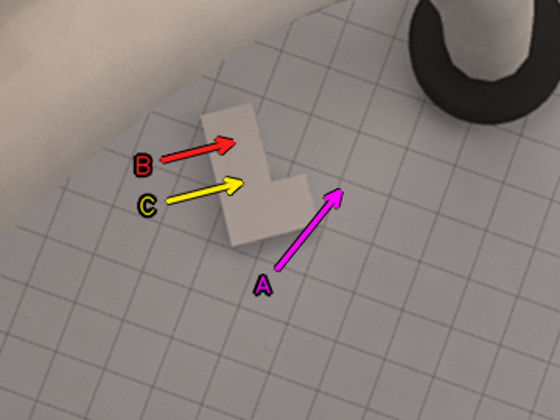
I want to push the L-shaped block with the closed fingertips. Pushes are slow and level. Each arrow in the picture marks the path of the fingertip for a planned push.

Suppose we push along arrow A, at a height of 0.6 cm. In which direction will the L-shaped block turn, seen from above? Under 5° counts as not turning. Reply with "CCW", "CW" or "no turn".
CCW

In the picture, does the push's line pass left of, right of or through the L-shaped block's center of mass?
Right of it

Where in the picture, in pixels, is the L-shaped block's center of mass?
[253, 181]

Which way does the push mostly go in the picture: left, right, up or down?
up
